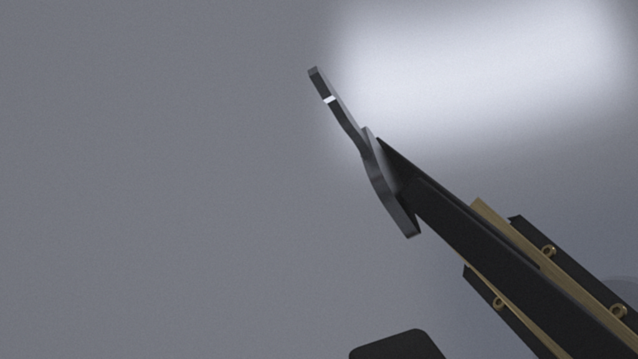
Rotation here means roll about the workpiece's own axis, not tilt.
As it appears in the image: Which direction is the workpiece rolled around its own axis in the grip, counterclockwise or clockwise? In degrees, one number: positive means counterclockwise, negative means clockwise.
-15.6
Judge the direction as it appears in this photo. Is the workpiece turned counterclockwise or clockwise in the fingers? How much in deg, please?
Clockwise, 15.6 deg
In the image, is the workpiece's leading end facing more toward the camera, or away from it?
Toward
